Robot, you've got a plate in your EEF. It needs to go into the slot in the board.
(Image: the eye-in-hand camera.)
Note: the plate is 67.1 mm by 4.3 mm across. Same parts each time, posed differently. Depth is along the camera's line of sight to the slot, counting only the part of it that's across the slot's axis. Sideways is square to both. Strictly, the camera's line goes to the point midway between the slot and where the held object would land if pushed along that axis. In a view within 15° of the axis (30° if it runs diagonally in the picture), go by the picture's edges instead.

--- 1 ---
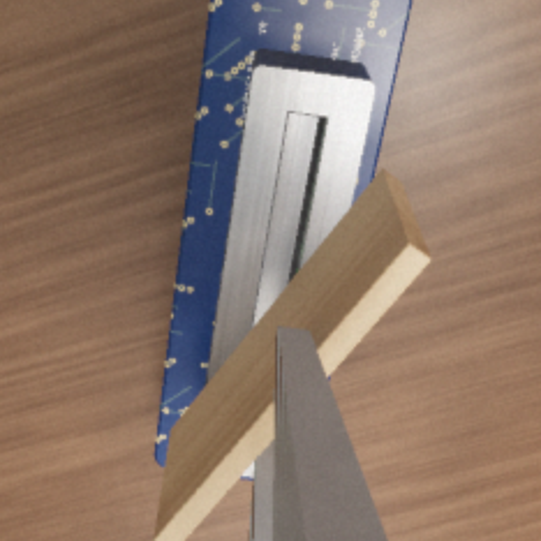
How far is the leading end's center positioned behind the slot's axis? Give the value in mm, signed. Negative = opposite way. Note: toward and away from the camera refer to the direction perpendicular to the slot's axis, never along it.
3
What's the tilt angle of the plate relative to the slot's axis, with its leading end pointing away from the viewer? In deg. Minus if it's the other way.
0
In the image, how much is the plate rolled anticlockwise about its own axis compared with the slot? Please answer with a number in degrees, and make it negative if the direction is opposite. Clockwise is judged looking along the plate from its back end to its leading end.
-27
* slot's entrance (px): (275, 296)

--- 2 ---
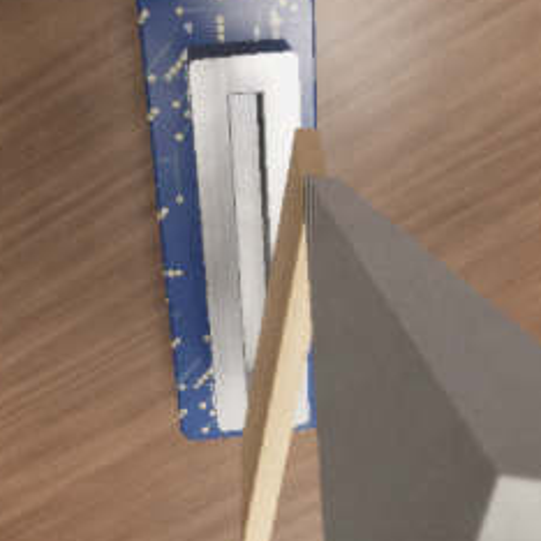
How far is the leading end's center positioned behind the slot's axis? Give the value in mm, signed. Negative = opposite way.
-2
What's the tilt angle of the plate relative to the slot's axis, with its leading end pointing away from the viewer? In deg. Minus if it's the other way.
-5
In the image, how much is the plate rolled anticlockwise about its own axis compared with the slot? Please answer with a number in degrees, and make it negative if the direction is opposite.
-11
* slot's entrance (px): (254, 259)

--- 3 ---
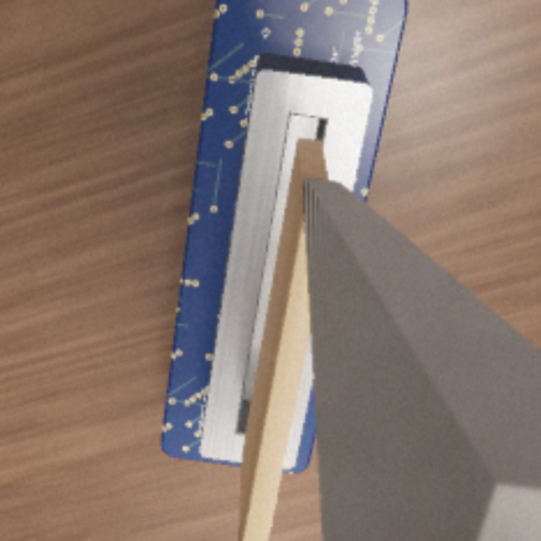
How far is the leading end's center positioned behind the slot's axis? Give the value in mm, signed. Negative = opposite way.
0
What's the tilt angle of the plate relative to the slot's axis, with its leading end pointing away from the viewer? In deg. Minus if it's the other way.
0
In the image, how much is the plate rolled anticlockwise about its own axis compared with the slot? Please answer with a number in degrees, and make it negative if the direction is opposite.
0
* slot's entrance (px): (277, 290)

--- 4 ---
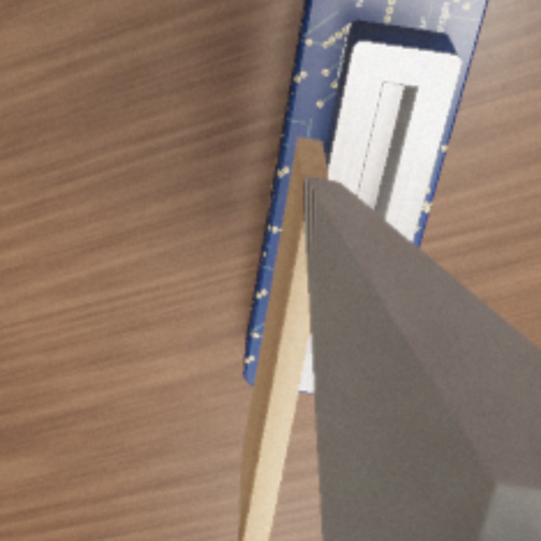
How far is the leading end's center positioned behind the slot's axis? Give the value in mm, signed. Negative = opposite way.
-4
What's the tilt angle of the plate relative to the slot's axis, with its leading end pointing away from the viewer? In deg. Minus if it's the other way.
6
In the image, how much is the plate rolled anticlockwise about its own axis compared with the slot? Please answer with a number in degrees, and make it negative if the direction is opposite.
0
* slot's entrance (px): (363, 240)

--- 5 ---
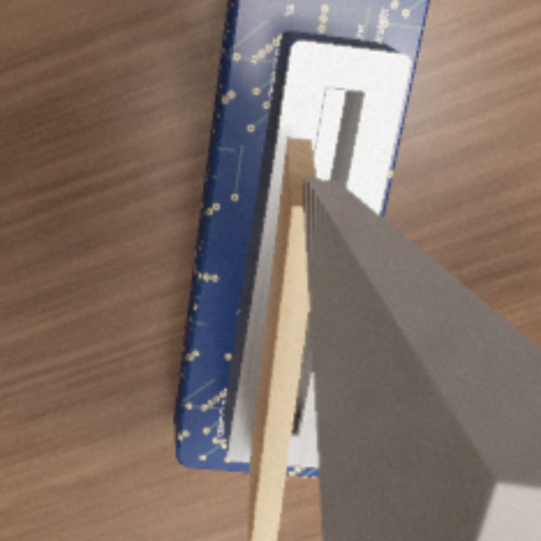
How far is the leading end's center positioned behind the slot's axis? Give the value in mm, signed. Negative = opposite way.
3
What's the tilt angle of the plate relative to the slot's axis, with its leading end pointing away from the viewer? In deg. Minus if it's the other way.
0
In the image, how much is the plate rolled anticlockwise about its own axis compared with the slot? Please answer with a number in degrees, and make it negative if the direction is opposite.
3
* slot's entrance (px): (311, 276)

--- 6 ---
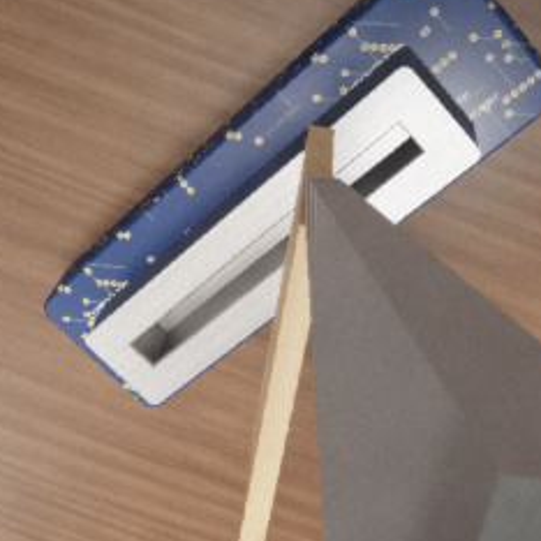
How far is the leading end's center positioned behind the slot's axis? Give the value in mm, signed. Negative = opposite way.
4
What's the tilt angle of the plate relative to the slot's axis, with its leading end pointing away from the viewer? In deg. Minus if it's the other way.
-4
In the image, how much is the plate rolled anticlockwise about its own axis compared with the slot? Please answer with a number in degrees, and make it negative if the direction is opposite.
38
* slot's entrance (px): (264, 256)

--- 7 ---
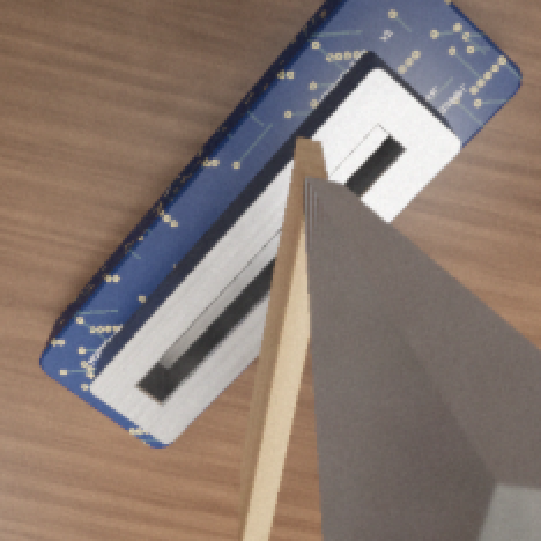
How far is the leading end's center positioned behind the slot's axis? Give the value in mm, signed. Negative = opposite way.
6
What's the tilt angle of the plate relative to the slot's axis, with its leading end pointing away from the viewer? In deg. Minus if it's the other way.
0
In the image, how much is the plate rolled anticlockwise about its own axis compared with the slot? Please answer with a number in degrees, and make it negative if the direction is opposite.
32
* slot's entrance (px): (261, 276)

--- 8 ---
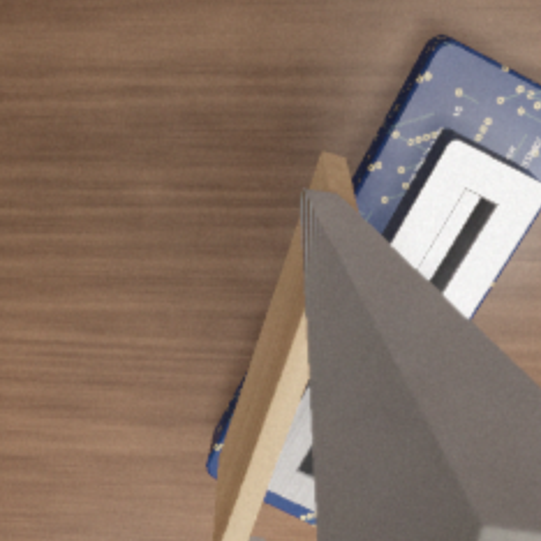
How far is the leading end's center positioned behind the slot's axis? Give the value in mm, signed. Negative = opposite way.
-12
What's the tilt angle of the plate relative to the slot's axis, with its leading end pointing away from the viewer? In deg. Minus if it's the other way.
-6
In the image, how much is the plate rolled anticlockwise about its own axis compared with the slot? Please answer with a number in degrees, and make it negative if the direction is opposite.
10
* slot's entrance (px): (390, 346)
